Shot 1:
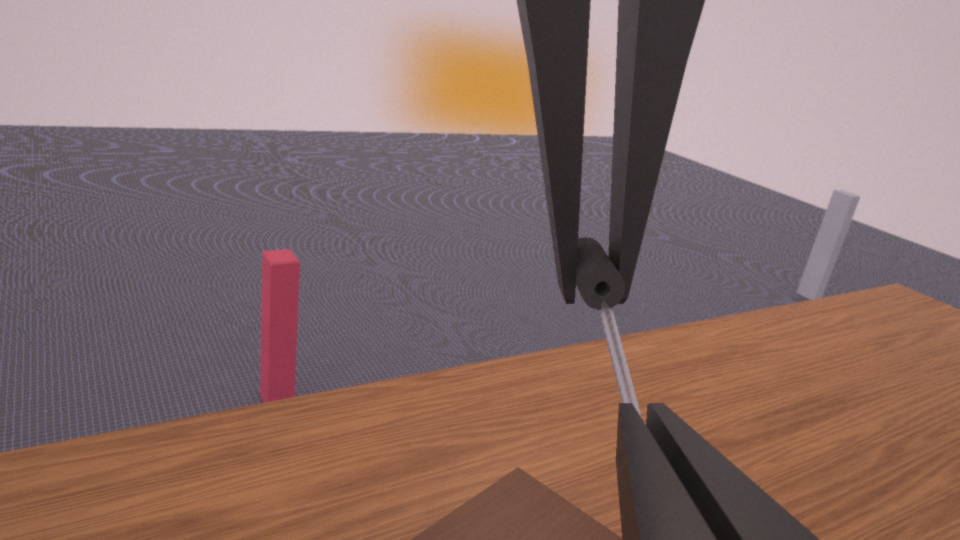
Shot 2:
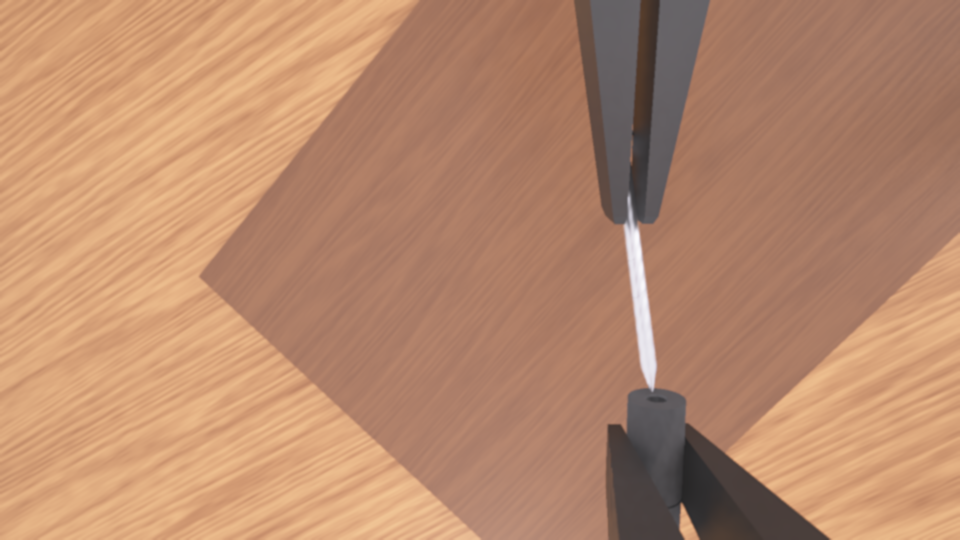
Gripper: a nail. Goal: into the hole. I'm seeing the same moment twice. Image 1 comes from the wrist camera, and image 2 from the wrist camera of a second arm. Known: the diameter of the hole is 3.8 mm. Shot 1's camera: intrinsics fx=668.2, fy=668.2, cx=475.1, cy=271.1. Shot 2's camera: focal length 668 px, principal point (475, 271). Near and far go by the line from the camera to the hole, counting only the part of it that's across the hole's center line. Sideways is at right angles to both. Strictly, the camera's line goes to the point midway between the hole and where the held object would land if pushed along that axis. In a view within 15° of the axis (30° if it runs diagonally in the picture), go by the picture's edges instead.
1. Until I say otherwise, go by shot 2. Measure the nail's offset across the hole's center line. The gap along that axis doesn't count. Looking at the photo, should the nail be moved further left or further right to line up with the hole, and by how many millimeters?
Further right, 1.0 mm
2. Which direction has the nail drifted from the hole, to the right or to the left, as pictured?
It has drifted to the left.
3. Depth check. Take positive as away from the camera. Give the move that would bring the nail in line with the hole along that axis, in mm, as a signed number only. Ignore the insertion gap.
-2.8
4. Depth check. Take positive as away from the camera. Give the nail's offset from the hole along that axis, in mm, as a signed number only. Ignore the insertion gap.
+2.8
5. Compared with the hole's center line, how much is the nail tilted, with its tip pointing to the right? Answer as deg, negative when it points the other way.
9
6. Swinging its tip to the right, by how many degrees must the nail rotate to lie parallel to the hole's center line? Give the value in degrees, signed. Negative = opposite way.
-9
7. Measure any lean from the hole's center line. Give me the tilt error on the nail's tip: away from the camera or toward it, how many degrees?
Toward the camera, 24°
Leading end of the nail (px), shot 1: (603, 300)
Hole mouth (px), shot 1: (602, 289)
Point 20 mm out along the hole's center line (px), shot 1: (619, 320)
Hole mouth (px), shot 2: (656, 398)
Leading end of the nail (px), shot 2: (651, 391)
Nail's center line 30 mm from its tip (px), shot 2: (633, 248)
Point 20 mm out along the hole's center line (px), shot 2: (660, 299)
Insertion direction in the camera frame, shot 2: [0.01, 0.98, 0.19]
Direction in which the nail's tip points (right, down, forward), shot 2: [0.06, 0.96, -0.26]
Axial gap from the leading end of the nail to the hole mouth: 0.3 mm
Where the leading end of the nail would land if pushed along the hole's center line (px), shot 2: (651, 392)
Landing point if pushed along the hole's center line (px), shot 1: (603, 300)
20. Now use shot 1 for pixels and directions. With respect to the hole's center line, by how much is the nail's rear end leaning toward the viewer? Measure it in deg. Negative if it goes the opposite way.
-24
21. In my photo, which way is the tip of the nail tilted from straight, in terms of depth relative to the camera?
Toward the camera
